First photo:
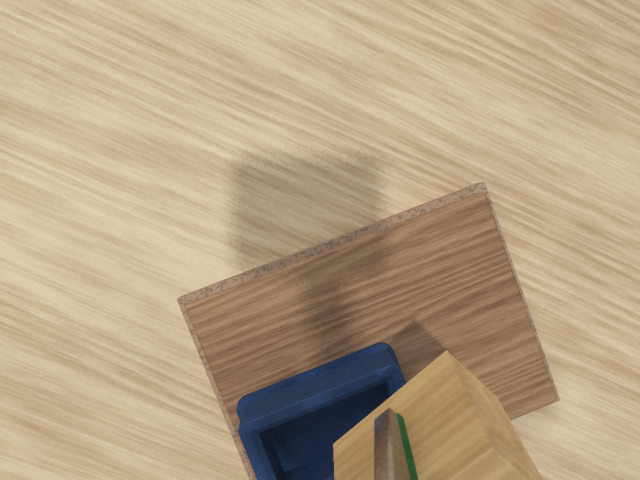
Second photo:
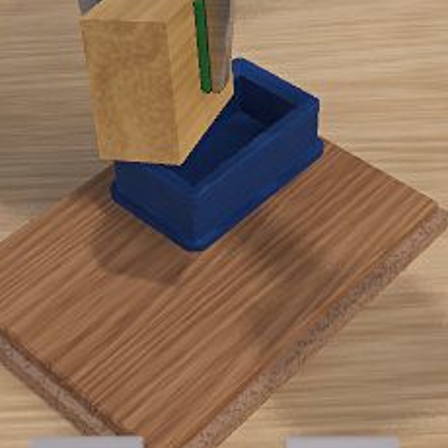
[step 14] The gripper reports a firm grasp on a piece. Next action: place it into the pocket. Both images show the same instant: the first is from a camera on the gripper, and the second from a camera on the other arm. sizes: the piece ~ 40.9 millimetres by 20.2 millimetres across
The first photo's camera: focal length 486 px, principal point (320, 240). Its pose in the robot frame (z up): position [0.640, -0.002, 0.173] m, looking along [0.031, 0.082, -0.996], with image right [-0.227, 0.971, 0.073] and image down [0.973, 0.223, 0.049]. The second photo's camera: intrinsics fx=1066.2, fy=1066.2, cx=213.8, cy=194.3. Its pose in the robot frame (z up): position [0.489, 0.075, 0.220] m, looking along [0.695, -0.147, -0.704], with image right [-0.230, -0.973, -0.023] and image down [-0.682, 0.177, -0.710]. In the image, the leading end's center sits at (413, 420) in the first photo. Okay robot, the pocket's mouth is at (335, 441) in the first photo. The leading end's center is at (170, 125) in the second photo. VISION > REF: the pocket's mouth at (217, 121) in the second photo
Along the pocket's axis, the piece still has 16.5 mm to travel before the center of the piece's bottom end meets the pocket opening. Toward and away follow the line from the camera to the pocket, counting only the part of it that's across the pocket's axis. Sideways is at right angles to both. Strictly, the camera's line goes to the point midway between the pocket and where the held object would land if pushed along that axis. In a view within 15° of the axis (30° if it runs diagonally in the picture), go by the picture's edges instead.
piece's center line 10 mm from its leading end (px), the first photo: (420, 447)
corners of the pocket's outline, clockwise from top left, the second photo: (135, 142), (240, 69), (297, 100), (192, 179)
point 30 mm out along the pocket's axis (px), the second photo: (215, 30)
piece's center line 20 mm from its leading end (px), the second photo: (162, 49)
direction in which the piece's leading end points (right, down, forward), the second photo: [0.08, 0.87, 0.48]
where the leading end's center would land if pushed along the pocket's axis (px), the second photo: (173, 173)
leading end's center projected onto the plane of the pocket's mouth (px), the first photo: (398, 397)
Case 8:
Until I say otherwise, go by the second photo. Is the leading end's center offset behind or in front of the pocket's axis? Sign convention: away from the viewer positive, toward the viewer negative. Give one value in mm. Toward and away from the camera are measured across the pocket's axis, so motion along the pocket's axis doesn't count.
-19.8
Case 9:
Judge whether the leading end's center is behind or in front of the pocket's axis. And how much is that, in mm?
19.8 mm in front
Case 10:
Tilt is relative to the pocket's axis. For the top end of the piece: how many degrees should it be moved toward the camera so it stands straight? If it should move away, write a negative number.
+16°
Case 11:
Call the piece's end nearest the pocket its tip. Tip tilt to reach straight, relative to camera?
16° away from the camera.
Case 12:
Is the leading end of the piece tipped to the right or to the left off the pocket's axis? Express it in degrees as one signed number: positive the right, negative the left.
+3
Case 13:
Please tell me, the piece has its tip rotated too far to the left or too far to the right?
Too far to the right.
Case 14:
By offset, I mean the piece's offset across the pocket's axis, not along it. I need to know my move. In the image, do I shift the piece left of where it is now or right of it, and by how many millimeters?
Right of it, 12.2 mm
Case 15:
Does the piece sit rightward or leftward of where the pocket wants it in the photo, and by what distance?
Leftward, 12.2 mm
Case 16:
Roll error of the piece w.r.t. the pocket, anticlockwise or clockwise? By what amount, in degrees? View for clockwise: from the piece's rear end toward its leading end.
26° anticlockwise
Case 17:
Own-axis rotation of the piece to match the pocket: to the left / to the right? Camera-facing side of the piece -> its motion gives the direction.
left
